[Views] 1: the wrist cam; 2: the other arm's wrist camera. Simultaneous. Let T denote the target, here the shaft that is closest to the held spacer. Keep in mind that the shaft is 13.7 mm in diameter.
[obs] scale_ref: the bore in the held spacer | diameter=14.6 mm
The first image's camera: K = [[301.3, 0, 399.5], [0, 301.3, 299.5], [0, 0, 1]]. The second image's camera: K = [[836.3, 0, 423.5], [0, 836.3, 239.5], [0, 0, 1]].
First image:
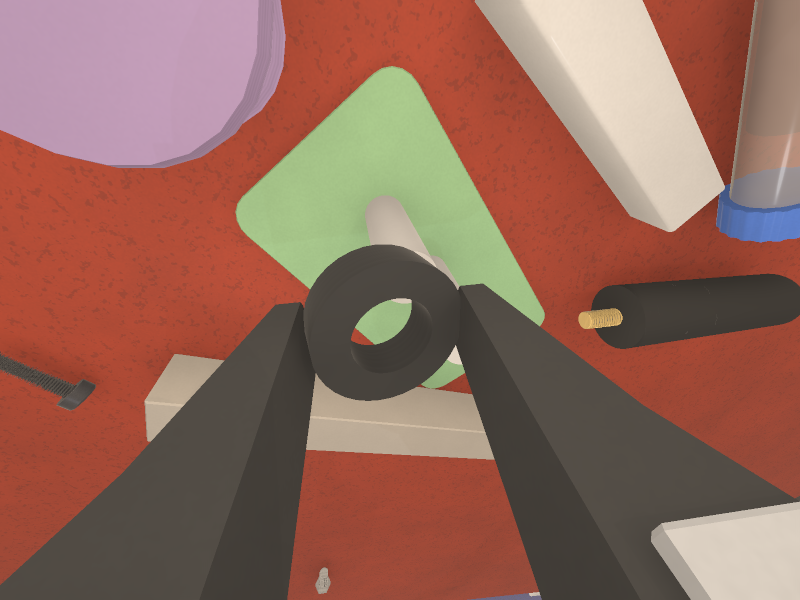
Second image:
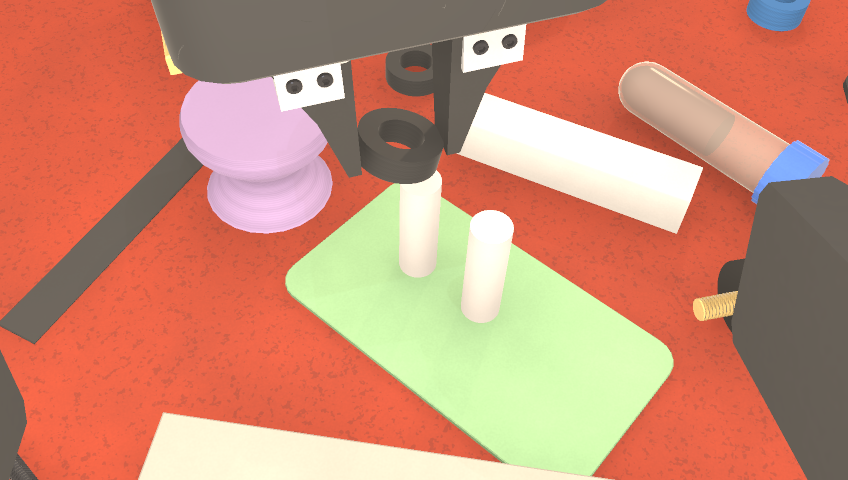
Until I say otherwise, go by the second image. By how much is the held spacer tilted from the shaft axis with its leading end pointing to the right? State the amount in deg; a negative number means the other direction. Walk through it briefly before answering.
Leading end at [395, 156]
10 mm back along its center line: [402, 131]
If it were straight, that would be at [395, 133]
The difference has a component of 6.5 px to the right
At about 3.29 px/mm, that's 6.5 / 3.29 = 2.0 mm
Its tail end leans asin(2.0 / 10) = 12° that way, so its leading end points to the left
Answer: -12
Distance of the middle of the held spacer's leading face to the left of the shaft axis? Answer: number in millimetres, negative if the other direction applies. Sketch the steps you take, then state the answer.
Leading end at [395, 156], shaft at [421, 180]
Gap along the axis ≈ 12.4 mm
Pushed straight on, it lands at [395, 183]
Its miss has a component of 25.5 px to the left
Scale that way ≈ 3.08 px/mm
Offset = 25.5 / 3.08 = 8.3 mm
Answer: 8.3
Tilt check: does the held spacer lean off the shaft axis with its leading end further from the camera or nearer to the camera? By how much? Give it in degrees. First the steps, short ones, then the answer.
Leading end at [395, 156]
10 mm back along its center line: [402, 131]
If it were straight, that would be at [395, 133]
The difference has a component of 3.3 px further from the camera
At about 2.31 px/mm, that's 3.3 / 2.31 = 1.4 mm
Its tail end leans asin(1.4 / 10) = 8° that way, so its leading end points nearer to the camera
Answer: 8 degrees nearer
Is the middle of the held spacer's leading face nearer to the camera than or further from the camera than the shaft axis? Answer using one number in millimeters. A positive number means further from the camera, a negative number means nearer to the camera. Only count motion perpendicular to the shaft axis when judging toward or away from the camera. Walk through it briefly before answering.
The second image: leading end at [395, 156], shaft at [421, 180]
The first image: leading end at [376, 312], shaft at [408, 278]
Let g be the gap along the axis, d the offset away from the second image's camera, and s the offset to the right in the second image
s ≈ -8.3 mm
In the second image it looks 7.1 mm out along the axis: 0.68 g + 0.74 d + 0.02 s = 7.1
In the first image it looks 3.9 mm out along the axis: 0.53 g - 0.72 d + 0.45 s = 3.9
Solving: g = 12.3 mm, d = -1.5 mm
Answer: -1.5
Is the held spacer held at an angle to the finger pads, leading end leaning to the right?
no
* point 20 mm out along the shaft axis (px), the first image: [429, 335]
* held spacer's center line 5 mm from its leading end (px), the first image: [385, 326]
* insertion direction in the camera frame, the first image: [-0.16, -0.55, 0.82]
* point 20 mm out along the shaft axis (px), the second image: [422, 136]
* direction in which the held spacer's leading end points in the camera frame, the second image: [-0.23, 0.71, 0.67]
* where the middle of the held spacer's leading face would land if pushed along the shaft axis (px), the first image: [371, 280]
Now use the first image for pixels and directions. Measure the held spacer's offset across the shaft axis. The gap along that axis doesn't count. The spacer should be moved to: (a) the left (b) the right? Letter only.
b
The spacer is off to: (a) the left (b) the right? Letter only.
a
